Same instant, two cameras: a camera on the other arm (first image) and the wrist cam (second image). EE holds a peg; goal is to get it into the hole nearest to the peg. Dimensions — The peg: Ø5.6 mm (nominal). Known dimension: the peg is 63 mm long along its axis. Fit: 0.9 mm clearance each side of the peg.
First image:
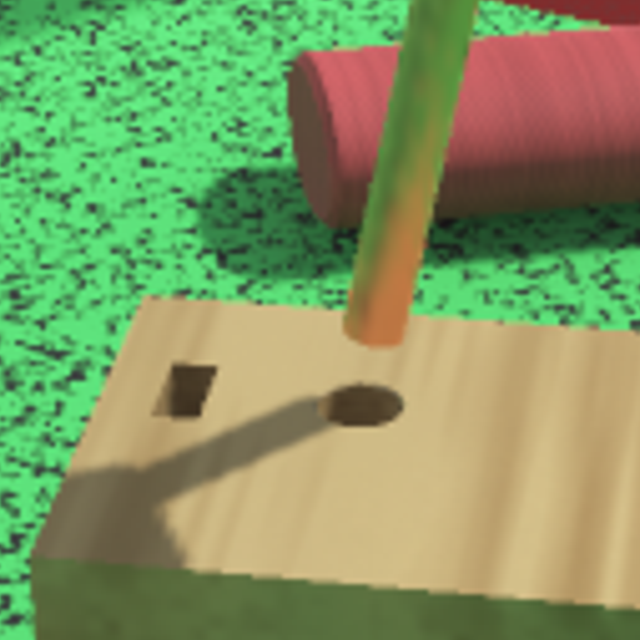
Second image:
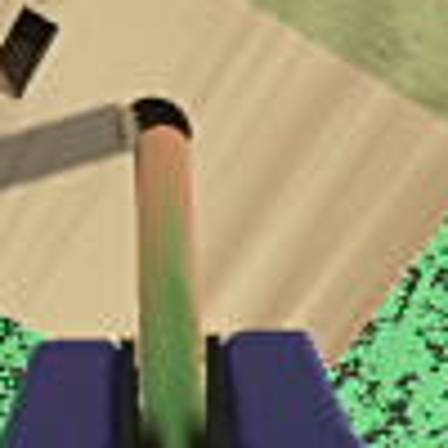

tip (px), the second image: (161, 150)
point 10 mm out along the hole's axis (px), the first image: (360, 303)
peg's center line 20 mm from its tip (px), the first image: (417, 129)
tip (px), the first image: (373, 330)
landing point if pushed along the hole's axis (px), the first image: (372, 395)
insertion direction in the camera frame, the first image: [0.00, 0.85, 0.53]
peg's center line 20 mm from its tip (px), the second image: (167, 267)

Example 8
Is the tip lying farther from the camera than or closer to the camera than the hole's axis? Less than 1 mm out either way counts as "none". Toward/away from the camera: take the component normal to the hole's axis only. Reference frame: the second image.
closer
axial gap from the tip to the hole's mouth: 0.65 cm
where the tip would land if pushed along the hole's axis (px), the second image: (169, 123)
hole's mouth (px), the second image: (153, 132)
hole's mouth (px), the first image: (359, 404)
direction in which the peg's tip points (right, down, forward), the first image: [-0.17, 0.80, 0.58]
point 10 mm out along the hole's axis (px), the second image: (141, 174)

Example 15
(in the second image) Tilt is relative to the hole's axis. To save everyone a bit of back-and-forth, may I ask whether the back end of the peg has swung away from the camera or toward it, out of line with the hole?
Away

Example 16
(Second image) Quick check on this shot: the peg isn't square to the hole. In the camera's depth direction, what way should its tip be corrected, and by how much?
Away from the camera, 5°

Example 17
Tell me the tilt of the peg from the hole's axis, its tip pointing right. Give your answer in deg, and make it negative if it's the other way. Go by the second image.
-10
